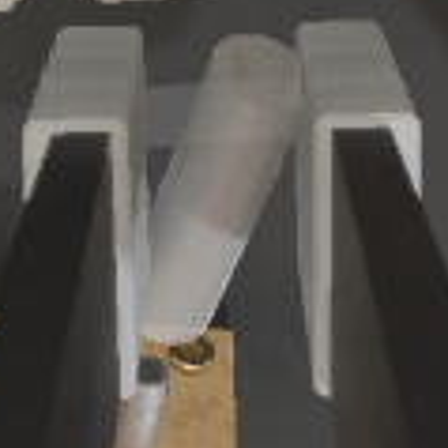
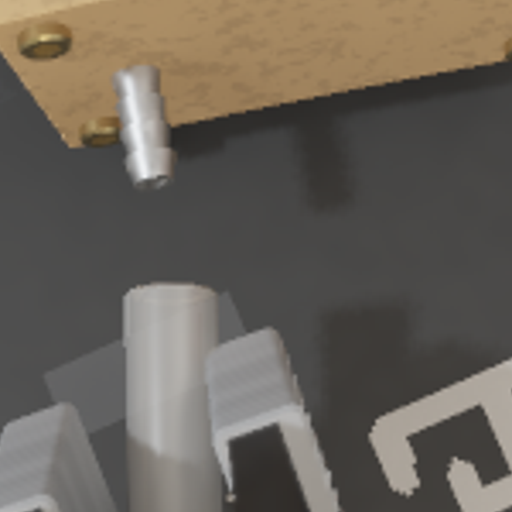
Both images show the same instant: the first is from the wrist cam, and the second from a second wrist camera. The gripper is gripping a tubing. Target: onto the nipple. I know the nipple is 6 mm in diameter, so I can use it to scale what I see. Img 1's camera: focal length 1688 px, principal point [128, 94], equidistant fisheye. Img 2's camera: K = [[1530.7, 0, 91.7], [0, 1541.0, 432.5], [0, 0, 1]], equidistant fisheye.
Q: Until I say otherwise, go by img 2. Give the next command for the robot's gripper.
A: Tilt the tubing's back end 8 degrees right, pivoting on its leading end. Move the tubing 2 mm away from the camera. Then guide it straight on.
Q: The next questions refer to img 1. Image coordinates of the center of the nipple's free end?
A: [147, 370]
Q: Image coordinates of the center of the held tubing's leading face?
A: [162, 308]
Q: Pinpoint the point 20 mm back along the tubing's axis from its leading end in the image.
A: [217, 180]
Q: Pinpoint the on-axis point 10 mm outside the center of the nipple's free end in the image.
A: [159, 314]
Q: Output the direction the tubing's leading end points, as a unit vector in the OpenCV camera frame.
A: [-0.26, 0.72, 0.65]
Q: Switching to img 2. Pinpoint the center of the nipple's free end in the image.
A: [154, 183]
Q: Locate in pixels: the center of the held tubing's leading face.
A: [171, 293]
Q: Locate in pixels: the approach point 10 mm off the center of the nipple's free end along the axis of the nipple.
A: [168, 266]
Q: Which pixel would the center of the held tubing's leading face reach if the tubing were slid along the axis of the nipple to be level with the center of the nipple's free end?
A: [151, 176]
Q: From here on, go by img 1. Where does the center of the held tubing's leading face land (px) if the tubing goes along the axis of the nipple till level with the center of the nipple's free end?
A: [146, 386]
